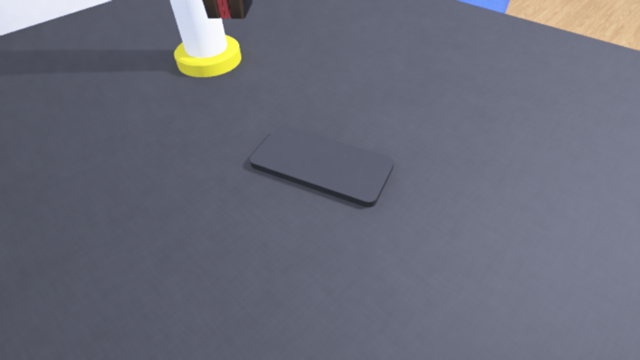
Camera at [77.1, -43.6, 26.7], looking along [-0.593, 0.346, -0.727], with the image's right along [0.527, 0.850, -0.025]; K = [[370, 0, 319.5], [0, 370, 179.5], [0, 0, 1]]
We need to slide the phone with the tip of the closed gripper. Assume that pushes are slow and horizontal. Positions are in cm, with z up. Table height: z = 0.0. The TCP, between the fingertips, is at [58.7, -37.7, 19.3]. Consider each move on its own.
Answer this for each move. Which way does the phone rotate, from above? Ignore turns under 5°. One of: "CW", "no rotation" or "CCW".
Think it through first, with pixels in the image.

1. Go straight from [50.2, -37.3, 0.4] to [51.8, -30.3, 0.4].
Center of mass: [321, 162]
Path: [238, 171] to [306, 154]
Looking along the push, its line passes 1.7 cm left of the center of mass.
Pushing on the left turns it clockwise.
Answer: CW

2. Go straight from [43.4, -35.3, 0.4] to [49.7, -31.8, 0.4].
Center of mass: [321, 162]
Path: [231, 129] to [285, 148]
Looking along the push, its line passes 0.1 cm left of the center of mass.
That leaves almost no lever to turn it.
Answer: no rotation

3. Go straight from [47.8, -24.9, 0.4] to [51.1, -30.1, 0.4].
Center of mass: [321, 162]
Path: [330, 118] to [305, 150]
Looking along the push, its line passes 2.3 cm right of the center of mass.
Pushing on the right turns it counterclockwise.
Answer: CCW
